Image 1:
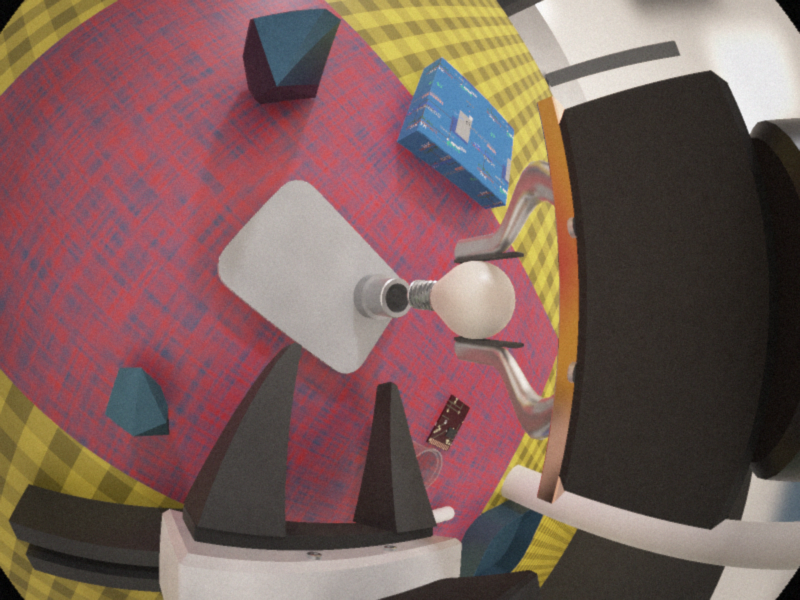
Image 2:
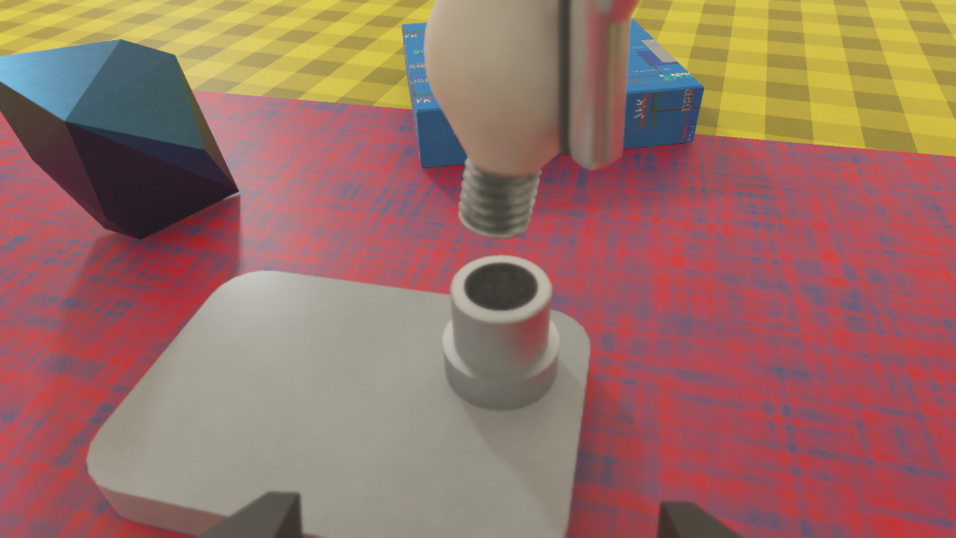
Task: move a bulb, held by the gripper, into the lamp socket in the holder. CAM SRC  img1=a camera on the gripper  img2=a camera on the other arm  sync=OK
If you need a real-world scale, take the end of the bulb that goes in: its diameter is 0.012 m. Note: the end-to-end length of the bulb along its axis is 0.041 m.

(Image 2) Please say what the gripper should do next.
Tilt the bulb's back end 9.0° left, pivoting on its leading end. Shift the bulb 1.2 mm right and 1.6 mm towards the camera. Then slide it straight in.
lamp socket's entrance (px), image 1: (397, 298)
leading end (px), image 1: (416, 294)
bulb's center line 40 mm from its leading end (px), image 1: (508, 303)
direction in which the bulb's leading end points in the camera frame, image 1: [-0.72, -0.08, 0.69]
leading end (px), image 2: (493, 220)
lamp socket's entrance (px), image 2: (500, 285)
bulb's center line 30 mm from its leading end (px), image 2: (526, 35)
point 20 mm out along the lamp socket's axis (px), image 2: (500, 187)
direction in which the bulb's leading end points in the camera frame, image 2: [-0.14, 0.78, 0.61]
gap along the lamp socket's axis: 12.7 mm
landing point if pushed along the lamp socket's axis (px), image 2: (493, 279)
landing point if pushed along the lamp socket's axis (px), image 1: (397, 293)
